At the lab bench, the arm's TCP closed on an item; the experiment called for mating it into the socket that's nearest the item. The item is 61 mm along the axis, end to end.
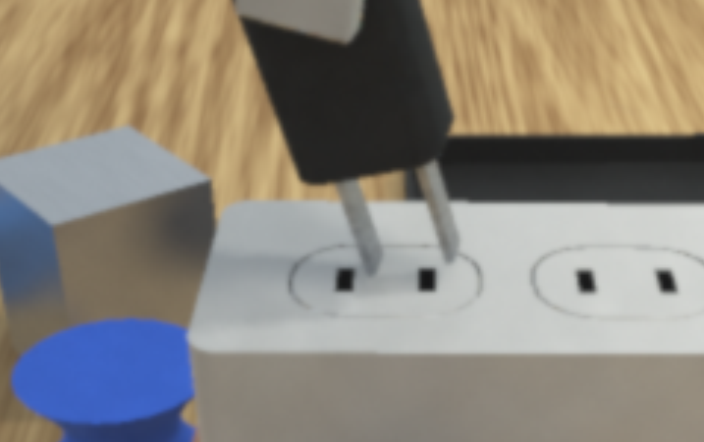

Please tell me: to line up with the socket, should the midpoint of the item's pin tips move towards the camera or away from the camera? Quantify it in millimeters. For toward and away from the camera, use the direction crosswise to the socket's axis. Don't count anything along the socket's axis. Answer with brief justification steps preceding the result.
Lower end at (414, 260), socket at (386, 279)
Gap along the axis ≈ 2.6 mm
Pushed straight in, it lands at (414, 275)
Its miss has a component of 4.2 px away from the camera
Scale that way ≈ 3.07 px/mm
Offset = 4.2 / 3.07 = 1.4 mm
Answer: towards, 1.4 mm
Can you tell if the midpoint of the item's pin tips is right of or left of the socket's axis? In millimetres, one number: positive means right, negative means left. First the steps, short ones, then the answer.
Lower end at (414, 260), socket at (386, 279)
Gap along the axis ≈ 2.6 mm
Pushed straight in, it lands at (414, 275)
Its miss has a component of 28.8 px right
Scale that way ≈ 6.43 px/mm
Offset = 28.8 / 6.43 = 4.5 mm
Answer: 4.5
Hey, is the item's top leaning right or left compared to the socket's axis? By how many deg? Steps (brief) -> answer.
Lower end at (414, 260)
30 mm back along its center line: (355, 79)
If it were straight, that would be at (413, 72)
The difference has a component of 58.1 px left
At about 7.03 px/mm, that's 58.1 / 7.03 = 8.3 mm
Its top leans asin(8.3 / 30) = 16° that way, so its lower end points right
Answer: left, 16°
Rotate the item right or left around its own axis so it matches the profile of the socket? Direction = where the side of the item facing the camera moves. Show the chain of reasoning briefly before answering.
Across its lower end, its midline runs from (371, 267) to (458, 253)
Matched to the socket, that would run from (371, 271) to (458, 249)
So it's rolled about 9° left
Answer: right
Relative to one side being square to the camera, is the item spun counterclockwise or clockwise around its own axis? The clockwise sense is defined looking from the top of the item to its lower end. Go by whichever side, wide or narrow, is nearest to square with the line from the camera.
clockwise
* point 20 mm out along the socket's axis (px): (383, 158)
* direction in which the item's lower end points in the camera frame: [0.24, 0.77, 0.59]
